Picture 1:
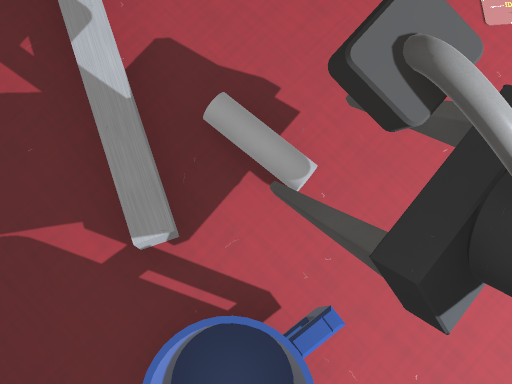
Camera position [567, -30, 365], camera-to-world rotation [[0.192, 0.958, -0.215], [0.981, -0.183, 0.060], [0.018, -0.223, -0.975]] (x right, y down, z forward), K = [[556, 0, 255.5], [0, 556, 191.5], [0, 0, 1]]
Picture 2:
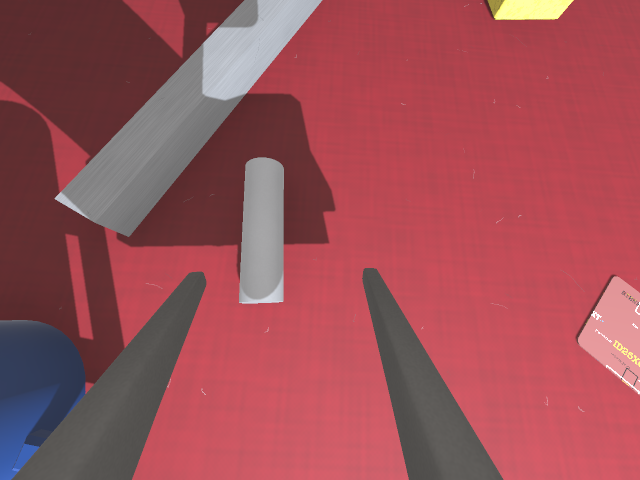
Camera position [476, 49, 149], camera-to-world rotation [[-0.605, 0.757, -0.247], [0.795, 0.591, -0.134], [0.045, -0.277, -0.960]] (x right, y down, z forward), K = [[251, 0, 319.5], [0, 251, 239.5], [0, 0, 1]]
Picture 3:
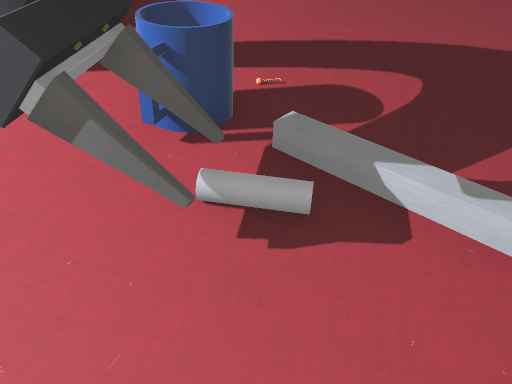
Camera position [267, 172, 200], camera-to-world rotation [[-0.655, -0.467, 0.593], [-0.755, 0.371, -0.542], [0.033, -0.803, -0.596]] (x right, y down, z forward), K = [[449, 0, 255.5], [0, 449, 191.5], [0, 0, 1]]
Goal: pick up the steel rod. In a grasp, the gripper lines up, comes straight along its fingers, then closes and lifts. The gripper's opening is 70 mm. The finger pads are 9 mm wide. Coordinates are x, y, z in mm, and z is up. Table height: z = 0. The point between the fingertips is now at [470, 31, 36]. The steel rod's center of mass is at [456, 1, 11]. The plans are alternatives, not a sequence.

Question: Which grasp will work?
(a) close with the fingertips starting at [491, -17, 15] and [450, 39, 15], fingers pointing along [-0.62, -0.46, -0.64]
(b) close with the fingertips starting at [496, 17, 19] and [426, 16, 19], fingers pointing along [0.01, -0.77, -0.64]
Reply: (a)

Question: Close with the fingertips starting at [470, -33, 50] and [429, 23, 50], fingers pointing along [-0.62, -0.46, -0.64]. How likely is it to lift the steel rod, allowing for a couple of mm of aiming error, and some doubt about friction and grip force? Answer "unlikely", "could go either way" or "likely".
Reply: unlikely

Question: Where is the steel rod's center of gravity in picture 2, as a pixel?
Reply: [263, 230]
